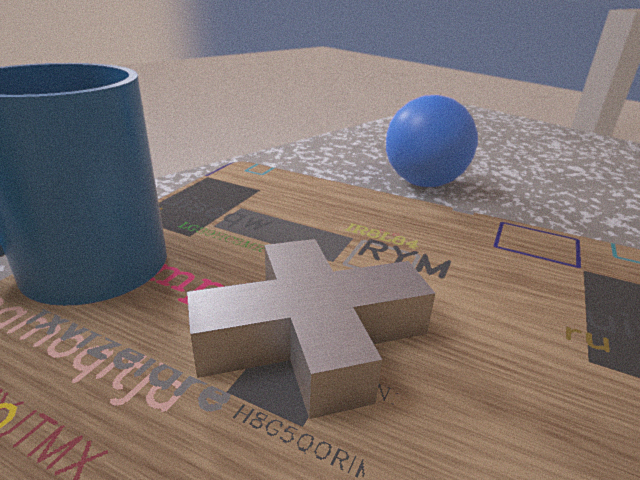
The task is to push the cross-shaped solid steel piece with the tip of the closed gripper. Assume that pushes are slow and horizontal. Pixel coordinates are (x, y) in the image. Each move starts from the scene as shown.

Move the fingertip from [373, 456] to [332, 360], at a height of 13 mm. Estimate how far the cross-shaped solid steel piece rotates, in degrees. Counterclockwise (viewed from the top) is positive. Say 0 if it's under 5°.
0

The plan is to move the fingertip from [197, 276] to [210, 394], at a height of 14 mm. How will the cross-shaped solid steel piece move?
It slides, and turns counterclockwise by about 50° (seen from above).

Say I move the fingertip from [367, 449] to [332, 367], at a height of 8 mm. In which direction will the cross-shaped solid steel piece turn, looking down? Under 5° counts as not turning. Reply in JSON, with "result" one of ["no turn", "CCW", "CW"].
{"result": "no turn"}
